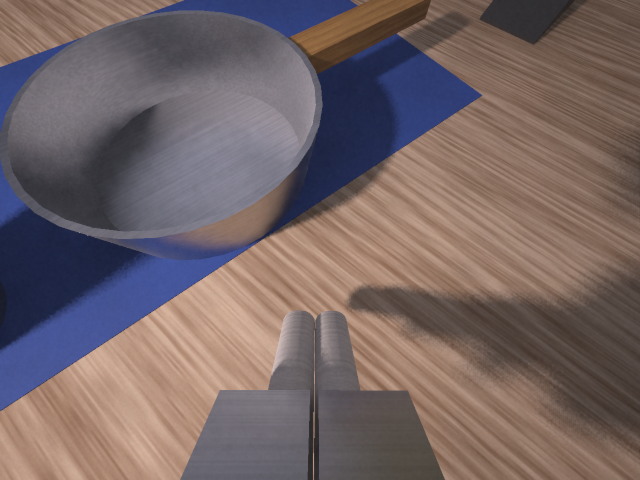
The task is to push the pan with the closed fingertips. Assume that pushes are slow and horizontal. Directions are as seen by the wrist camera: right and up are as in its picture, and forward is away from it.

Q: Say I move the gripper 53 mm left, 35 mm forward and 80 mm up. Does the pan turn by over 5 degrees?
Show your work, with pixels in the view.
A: The push goes from (315, 320) to (221, 161).
In the view, it goes mostly up.
The center of mass is at (204, 139). Projected to the push's height, it's at (197, 125).
The push's line passes through the center of mass.
Pushing up, through the center of mass, slides it with almost no turn.
Answer: No.
